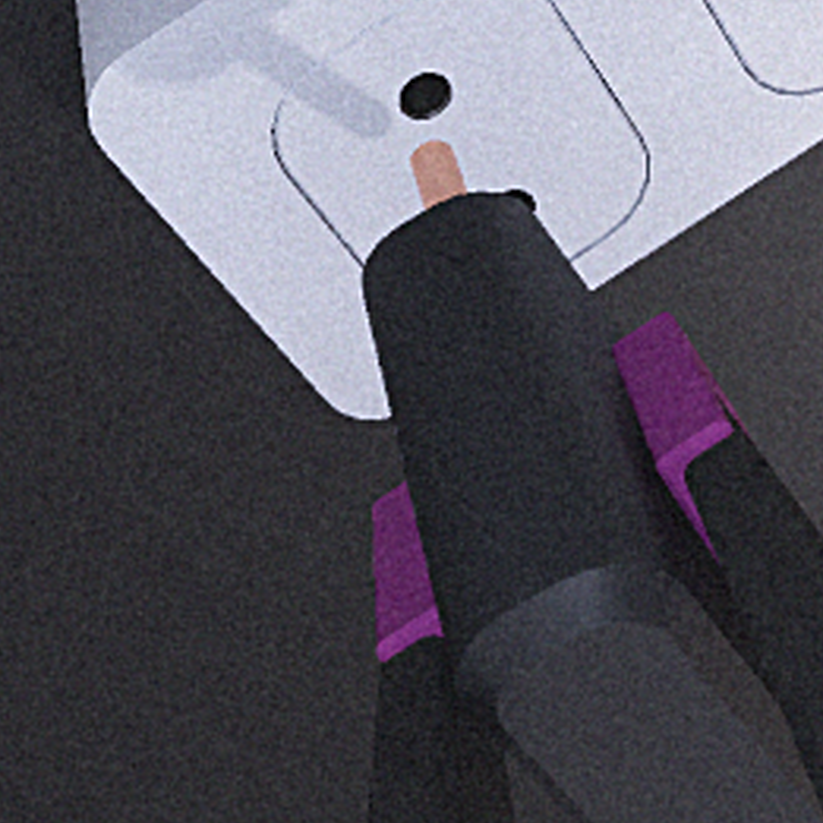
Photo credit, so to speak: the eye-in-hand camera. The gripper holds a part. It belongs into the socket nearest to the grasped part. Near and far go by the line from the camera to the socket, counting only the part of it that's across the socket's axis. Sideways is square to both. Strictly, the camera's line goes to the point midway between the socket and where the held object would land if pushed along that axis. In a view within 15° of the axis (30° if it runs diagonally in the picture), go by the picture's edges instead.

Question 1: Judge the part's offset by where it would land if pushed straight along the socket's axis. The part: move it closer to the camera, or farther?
Farther
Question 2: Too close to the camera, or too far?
Too close.
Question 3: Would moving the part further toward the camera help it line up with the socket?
No
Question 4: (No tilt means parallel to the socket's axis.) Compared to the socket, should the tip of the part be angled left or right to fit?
Left.
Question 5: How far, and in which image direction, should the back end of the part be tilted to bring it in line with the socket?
4° to the right
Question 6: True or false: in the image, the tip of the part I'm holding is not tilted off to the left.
True
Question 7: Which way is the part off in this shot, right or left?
It's off to the left.
